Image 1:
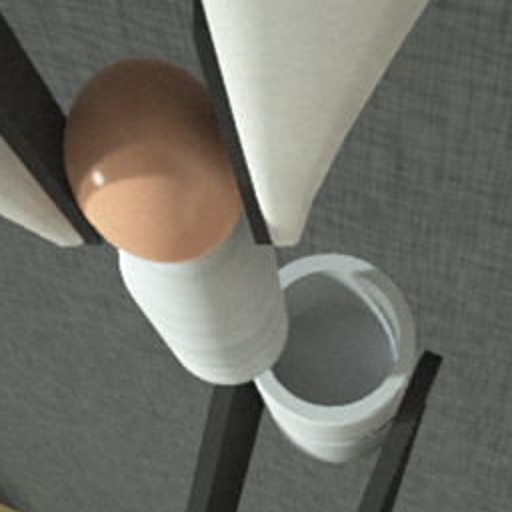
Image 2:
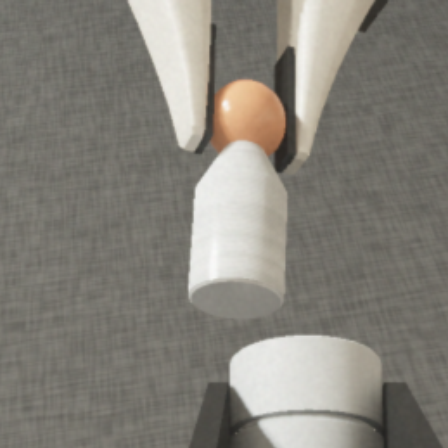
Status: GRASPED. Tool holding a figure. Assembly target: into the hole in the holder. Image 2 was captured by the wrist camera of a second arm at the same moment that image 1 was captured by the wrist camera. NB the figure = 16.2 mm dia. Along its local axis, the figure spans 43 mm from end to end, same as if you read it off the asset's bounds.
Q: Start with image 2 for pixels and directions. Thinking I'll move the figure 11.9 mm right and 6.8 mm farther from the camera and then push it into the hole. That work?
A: Not yet. Tilt the figure's rear end 2° left, pivoting on its leading end. Then make that move, and guide it straight in.
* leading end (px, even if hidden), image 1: [228, 326]
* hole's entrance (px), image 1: [331, 338]
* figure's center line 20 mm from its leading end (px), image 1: [197, 255]
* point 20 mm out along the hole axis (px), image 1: [323, 275]
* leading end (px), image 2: [235, 301]
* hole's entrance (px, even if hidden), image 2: [305, 363]
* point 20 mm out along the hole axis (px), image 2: [304, 260]
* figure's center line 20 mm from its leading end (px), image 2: [241, 197]
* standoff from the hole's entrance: 8.7 mm
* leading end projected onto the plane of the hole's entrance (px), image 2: [235, 349]
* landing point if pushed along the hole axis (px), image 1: [240, 349]
